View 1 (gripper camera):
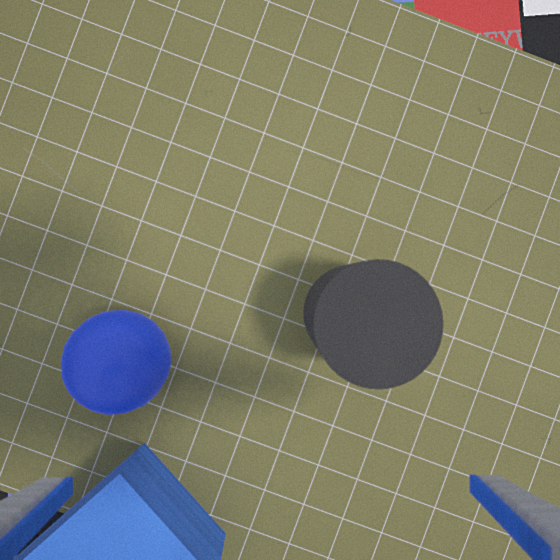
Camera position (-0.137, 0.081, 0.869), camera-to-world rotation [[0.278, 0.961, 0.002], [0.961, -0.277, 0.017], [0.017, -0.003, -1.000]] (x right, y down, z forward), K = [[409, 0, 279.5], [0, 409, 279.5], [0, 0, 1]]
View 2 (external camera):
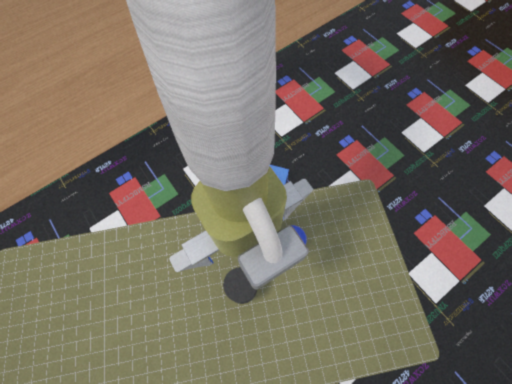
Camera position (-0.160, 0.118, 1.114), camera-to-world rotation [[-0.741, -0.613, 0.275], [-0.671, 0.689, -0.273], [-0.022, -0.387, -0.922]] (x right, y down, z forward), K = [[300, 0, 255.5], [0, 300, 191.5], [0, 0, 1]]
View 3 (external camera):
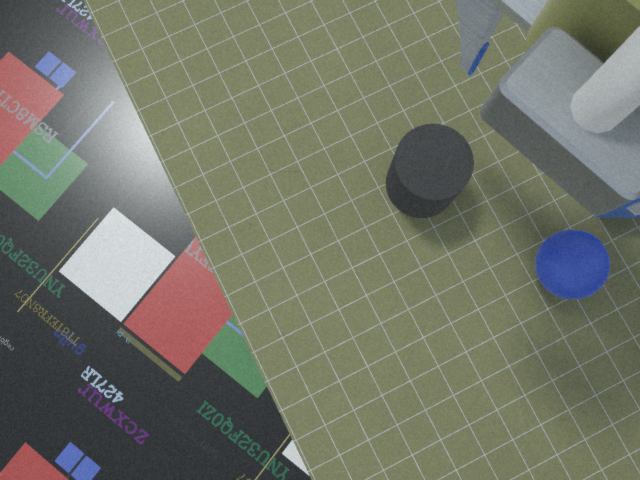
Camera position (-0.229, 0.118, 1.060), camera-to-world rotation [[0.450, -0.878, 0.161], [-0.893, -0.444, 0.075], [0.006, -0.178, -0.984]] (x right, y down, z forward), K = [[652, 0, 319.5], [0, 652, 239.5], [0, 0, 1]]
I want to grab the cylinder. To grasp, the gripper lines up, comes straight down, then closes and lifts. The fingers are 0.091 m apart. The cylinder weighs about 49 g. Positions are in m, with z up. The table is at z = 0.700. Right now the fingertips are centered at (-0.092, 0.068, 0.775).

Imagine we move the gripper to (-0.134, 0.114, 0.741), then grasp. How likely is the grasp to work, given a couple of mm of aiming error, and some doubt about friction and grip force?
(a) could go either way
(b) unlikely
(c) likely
b

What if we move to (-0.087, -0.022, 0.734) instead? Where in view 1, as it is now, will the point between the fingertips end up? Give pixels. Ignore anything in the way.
(10, 517)

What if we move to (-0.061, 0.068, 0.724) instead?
(296, 496)

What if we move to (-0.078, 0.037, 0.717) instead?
(201, 467)

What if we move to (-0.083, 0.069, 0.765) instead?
(287, 496)

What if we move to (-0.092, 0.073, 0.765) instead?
(289, 460)

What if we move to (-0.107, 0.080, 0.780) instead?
(306, 411)

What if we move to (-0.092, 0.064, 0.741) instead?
(259, 434)
